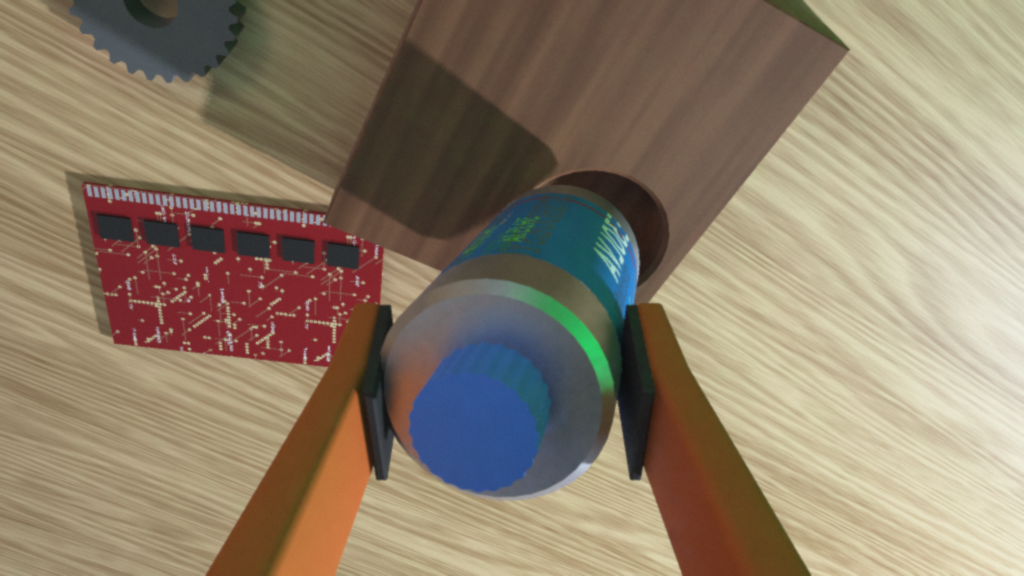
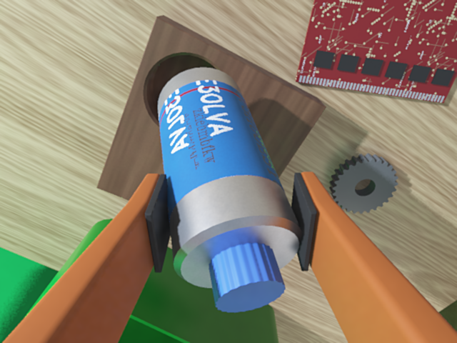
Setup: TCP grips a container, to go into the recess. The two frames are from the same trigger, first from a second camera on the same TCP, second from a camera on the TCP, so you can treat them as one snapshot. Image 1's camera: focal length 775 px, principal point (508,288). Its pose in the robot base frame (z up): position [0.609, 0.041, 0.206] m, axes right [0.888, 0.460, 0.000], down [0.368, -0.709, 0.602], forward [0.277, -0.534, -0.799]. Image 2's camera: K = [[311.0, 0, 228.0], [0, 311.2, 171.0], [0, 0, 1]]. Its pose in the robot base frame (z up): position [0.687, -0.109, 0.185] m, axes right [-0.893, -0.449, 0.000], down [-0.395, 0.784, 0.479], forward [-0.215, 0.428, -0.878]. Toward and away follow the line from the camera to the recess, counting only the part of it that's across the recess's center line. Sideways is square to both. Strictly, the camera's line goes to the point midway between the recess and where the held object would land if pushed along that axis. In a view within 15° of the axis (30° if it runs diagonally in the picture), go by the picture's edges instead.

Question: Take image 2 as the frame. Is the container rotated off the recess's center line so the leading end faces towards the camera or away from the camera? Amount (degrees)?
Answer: Towards, 13°
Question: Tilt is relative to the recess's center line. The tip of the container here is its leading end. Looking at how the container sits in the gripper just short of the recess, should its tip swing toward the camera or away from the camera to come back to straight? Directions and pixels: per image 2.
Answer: Its tip should swing 13° away from the camera.
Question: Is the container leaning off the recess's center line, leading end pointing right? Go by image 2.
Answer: No
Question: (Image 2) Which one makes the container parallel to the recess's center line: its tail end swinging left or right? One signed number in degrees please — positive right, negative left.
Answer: -18
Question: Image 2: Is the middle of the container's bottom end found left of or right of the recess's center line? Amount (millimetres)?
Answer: Right, 7.6 mm
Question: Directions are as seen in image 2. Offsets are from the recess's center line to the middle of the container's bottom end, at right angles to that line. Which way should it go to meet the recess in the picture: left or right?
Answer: Left
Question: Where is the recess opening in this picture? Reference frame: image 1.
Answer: (587,240)
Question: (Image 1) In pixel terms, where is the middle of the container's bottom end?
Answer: (562,259)
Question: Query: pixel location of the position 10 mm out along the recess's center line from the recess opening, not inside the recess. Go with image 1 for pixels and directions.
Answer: (590,260)
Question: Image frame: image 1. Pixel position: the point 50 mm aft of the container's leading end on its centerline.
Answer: (529,323)
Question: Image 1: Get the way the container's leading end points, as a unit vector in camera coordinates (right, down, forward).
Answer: [0.21, -0.31, 0.93]
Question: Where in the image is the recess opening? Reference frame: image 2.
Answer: (187,98)
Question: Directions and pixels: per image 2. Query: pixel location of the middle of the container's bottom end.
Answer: (200,104)
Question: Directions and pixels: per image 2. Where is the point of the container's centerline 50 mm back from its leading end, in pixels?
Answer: (219,175)
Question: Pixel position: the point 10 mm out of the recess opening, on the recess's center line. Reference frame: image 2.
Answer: (184,103)
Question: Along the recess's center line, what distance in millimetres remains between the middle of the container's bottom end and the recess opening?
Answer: 10.3 mm
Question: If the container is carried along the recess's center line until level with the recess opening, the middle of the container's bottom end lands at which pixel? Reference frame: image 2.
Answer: (201,99)
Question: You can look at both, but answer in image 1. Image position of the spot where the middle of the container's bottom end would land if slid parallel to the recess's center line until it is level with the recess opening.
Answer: (560,239)
